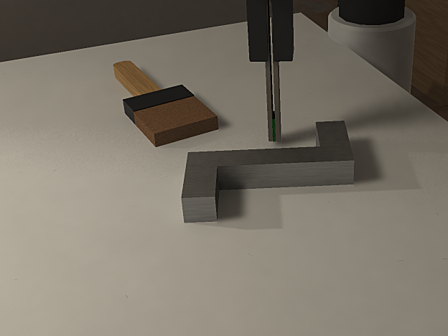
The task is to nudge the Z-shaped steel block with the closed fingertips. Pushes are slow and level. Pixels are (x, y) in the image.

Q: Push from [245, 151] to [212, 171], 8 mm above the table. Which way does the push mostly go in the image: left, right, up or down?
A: left

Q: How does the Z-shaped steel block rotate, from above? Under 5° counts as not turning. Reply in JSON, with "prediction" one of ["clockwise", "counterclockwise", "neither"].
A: {"prediction": "counterclockwise"}
